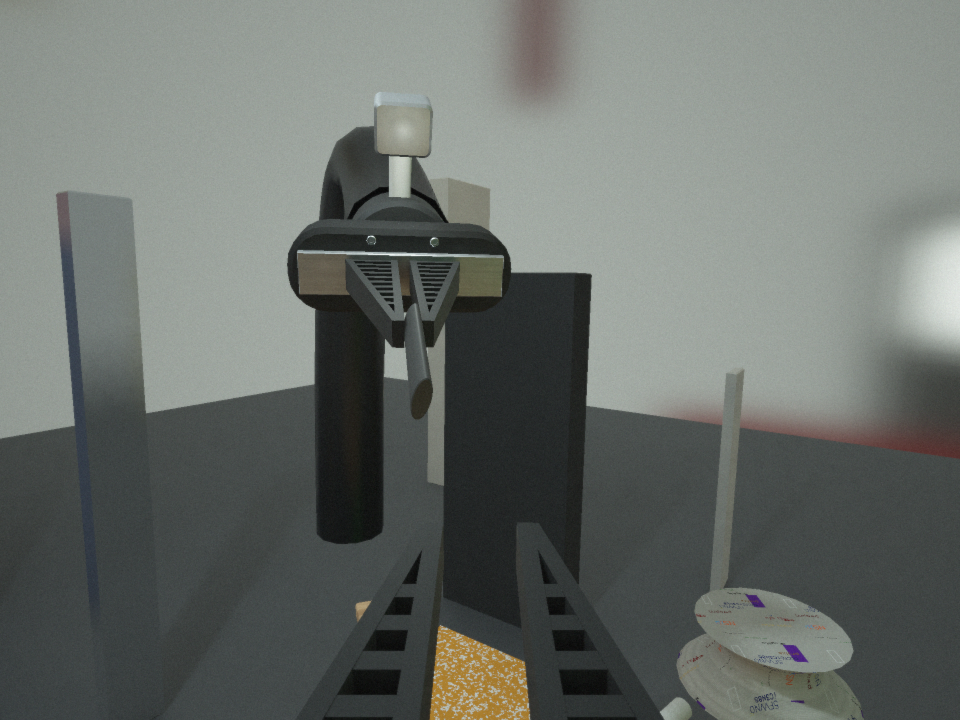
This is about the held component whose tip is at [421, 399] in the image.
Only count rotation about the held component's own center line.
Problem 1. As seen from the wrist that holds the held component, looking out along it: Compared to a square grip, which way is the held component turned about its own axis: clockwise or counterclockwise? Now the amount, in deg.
counterclockwise, 11.4 deg

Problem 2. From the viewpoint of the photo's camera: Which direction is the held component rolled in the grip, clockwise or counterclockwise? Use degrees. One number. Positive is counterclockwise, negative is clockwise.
-11.4

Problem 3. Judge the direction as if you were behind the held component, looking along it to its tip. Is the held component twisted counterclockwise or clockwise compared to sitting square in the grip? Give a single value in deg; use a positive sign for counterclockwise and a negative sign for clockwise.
11.4

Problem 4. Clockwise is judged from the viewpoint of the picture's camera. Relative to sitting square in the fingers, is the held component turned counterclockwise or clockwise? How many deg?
clockwise, 11.4 deg
